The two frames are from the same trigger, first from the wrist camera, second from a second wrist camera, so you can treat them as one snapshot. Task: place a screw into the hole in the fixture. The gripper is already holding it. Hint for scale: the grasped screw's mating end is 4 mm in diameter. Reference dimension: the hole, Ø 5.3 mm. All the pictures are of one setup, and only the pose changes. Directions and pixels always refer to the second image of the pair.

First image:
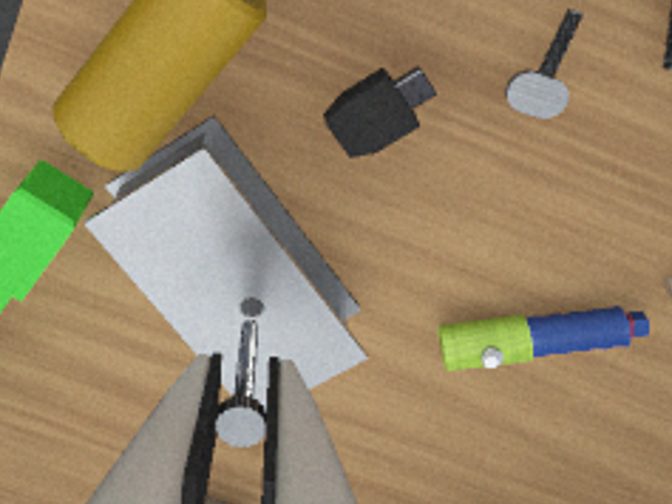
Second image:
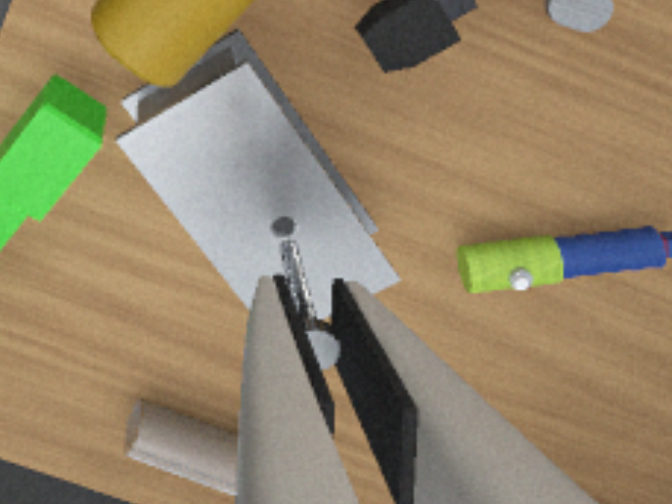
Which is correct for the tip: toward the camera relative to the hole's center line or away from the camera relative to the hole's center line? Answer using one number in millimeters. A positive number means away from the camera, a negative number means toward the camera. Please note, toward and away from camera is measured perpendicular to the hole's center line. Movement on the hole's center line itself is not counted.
0
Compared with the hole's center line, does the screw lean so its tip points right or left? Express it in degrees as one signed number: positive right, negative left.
0
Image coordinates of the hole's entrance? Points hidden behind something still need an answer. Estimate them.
(283, 228)

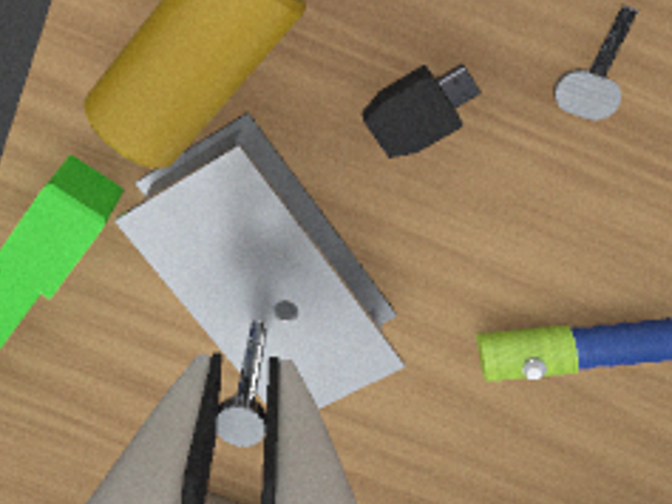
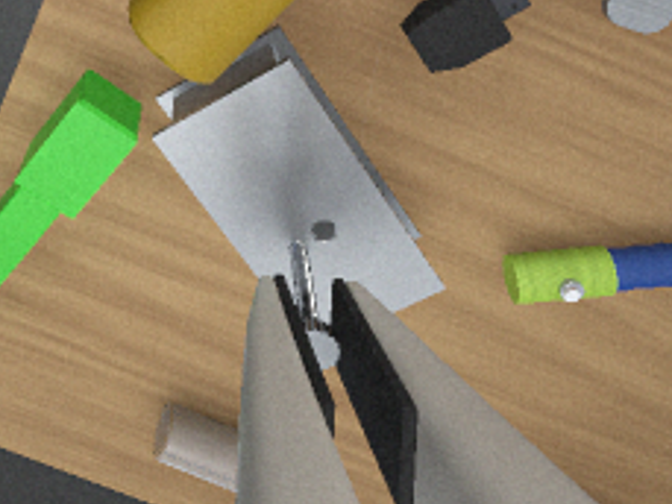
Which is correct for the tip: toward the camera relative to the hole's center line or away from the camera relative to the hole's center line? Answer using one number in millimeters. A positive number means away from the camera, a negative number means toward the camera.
+1
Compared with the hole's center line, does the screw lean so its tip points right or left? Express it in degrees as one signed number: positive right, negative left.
+3
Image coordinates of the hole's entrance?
(324, 231)

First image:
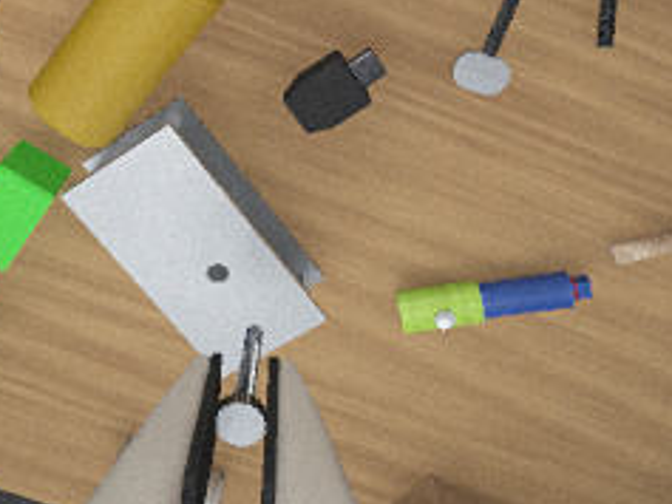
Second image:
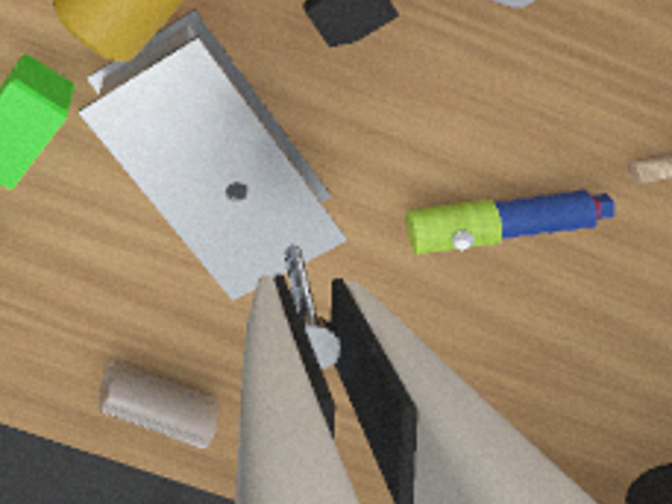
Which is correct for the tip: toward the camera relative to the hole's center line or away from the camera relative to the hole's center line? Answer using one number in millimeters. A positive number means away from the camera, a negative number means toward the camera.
+4
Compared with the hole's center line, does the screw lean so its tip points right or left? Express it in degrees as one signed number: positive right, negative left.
+1
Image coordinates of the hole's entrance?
(237, 192)
